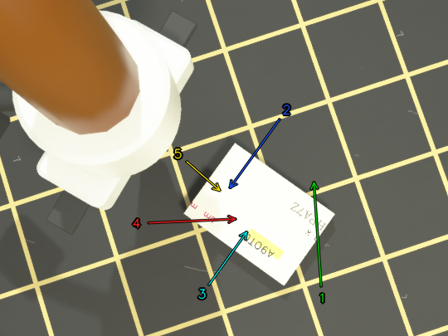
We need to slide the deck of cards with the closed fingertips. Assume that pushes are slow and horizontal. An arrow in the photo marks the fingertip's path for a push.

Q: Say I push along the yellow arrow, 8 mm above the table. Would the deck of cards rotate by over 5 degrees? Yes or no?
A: No
